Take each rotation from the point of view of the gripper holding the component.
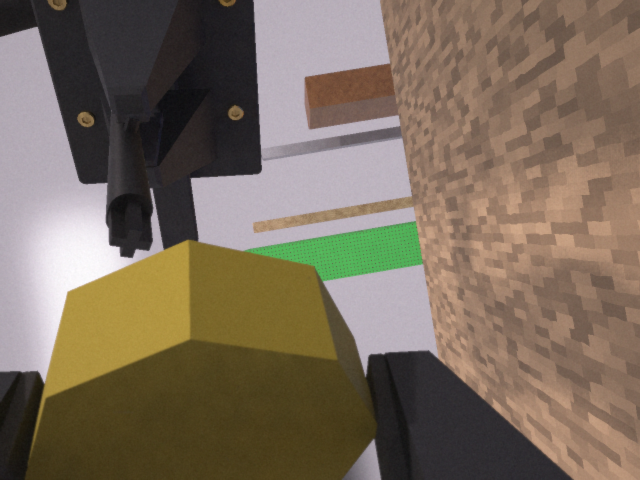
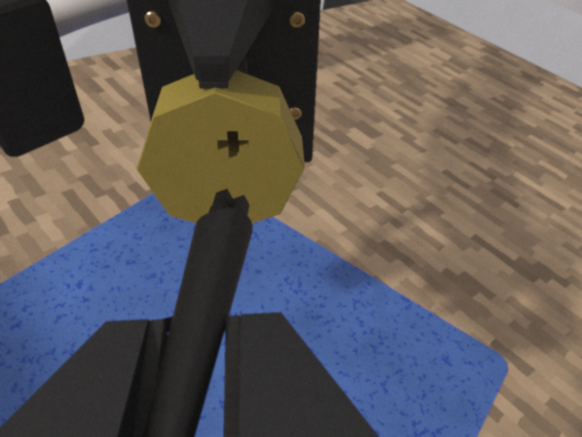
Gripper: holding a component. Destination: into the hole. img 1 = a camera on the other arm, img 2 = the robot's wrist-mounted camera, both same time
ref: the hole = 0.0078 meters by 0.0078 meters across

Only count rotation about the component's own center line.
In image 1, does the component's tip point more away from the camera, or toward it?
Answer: toward
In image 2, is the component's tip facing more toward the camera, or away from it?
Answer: away
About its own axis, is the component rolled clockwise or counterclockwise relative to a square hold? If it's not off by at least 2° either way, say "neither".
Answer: counterclockwise
